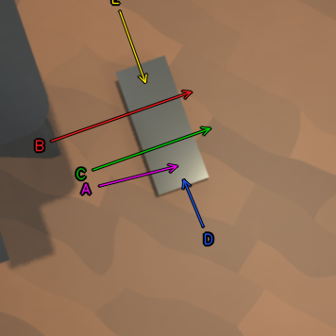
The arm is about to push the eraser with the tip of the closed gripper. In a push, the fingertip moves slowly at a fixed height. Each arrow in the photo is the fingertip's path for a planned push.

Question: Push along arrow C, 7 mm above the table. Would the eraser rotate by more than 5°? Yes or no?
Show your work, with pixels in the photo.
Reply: The push goes from (93, 169) to (209, 128).
In the photo, it goes mostly right.
The center of mass is at (162, 127).
The push's line passes below the center of mass.
Pushing right, below the center of mass, turns it counterclockwise.
Answer: Yes
